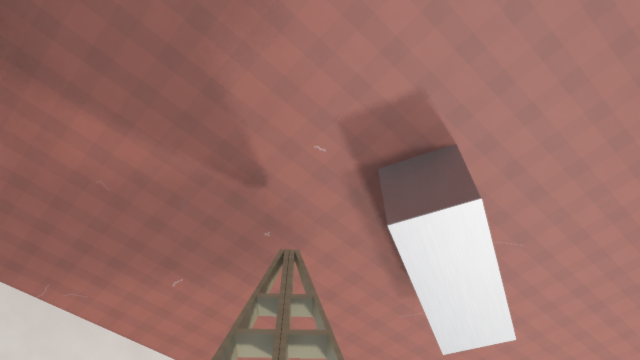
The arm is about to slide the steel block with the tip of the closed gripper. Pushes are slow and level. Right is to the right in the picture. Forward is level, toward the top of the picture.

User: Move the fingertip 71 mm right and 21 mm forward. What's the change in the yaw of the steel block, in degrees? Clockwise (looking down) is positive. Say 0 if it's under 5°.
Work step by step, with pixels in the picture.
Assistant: The push goes from (289, 254) to (498, 212).
In the picture, it goes mostly right.
The center of mass is at (449, 257). Projected to the push's height, it's at (454, 273).
The push's line passes above the center of mass.
Pushing right, above the center of mass, turns it clockwise.
Answer: 45

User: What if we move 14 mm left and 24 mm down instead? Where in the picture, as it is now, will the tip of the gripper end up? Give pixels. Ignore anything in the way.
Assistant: (258, 211)
